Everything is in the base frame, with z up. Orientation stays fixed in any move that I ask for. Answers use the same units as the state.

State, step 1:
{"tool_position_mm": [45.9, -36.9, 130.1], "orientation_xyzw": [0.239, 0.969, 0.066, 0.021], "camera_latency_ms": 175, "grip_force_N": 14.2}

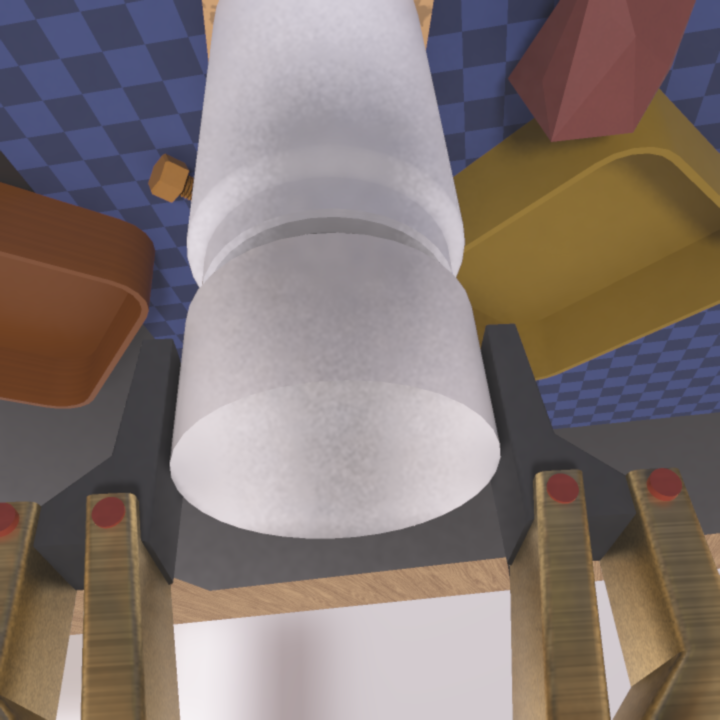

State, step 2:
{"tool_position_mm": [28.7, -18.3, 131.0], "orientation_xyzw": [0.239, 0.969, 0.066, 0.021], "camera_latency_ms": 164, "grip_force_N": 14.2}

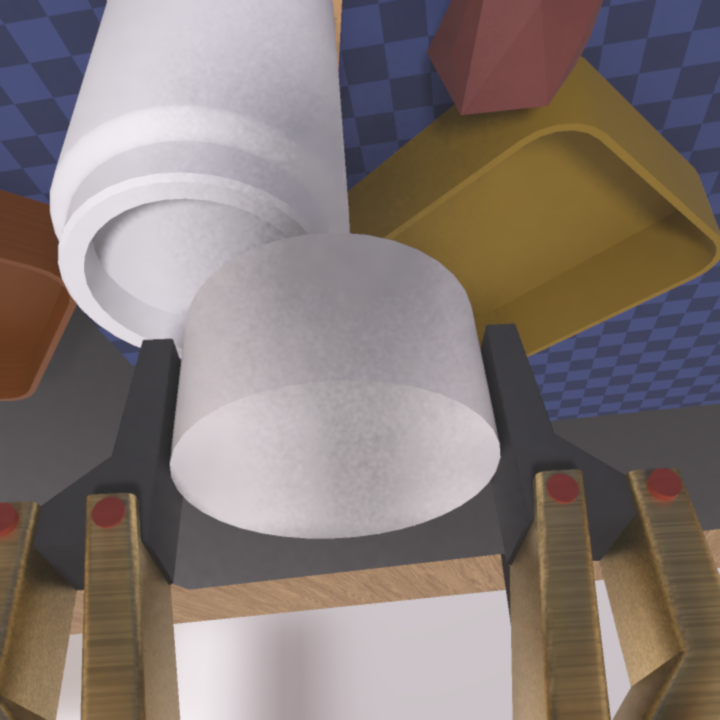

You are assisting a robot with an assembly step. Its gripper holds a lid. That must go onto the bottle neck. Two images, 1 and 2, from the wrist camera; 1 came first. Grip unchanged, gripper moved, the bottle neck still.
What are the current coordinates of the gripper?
[28.7, -18.3, 131.0]
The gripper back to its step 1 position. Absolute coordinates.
[45.9, -36.9, 130.1]
